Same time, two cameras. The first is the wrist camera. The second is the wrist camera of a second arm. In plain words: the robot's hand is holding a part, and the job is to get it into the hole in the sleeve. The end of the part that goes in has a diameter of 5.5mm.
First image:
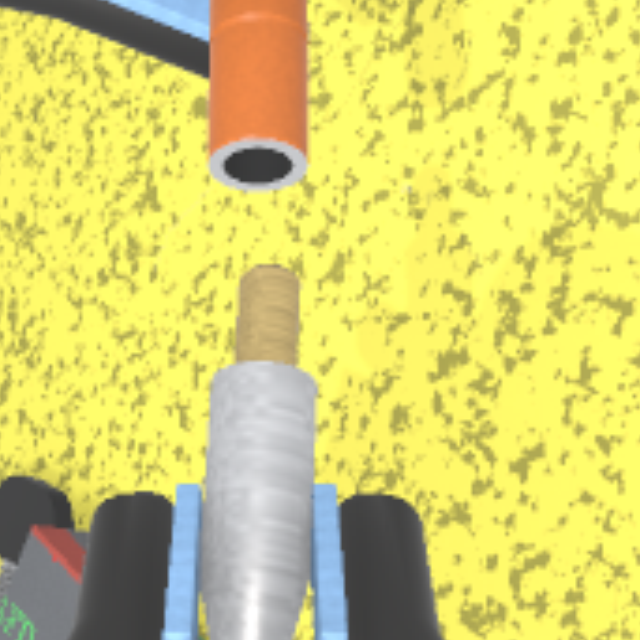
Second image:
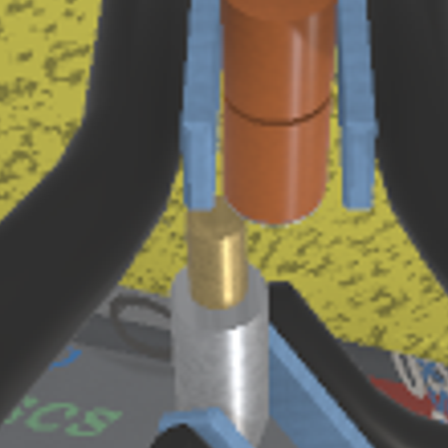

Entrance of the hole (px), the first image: (258, 165)
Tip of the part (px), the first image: (270, 274)
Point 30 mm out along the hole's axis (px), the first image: (256, 489)
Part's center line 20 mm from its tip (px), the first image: (259, 480)
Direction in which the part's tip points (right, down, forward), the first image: [0.06, -0.93, 0.37]
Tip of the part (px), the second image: (215, 210)
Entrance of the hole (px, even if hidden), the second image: (274, 185)
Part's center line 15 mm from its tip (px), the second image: (219, 320)
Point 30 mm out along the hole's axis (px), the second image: (268, 390)
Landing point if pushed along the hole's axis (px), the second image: (214, 154)
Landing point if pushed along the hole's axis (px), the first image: (270, 200)
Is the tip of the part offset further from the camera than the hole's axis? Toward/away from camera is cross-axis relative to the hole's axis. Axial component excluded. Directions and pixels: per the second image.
Yes
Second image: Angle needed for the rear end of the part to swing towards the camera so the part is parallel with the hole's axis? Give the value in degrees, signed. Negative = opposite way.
-3
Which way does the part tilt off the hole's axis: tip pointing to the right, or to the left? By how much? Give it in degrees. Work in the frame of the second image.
1° left
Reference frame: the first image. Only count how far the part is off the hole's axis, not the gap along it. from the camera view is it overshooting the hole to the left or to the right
to the right
